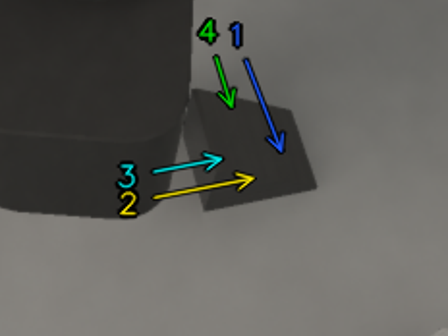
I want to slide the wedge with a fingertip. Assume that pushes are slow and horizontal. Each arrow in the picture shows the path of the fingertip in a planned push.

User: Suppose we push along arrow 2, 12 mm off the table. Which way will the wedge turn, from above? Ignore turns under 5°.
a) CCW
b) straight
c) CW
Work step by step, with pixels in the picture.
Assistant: The push goes from (154, 197) to (252, 178).
In the picture, it goes mostly right.
The center of mass is at (237, 150).
The push's line passes below the center of mass.
Pushing right, below the center of mass, turns it counterclockwise.
Answer: a
